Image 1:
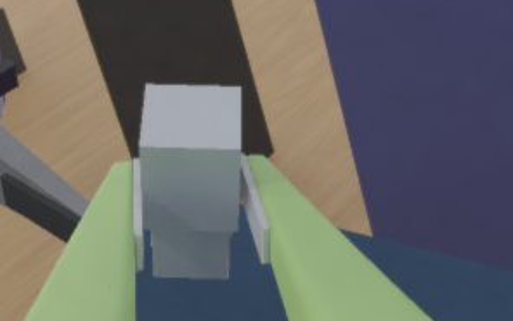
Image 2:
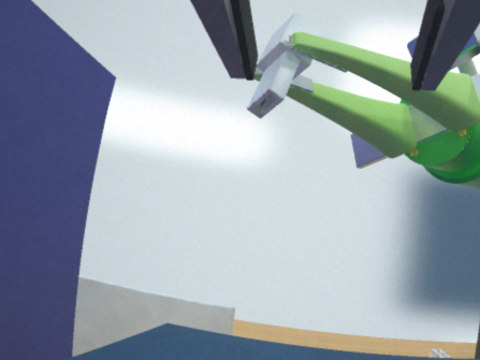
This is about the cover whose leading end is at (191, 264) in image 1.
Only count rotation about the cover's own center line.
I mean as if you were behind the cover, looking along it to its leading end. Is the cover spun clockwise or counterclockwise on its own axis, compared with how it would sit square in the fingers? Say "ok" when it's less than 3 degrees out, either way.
Clockwise
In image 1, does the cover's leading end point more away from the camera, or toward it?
Away
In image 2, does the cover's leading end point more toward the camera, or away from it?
Toward
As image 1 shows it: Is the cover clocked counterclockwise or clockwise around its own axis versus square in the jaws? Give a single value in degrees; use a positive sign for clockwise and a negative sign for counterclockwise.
6
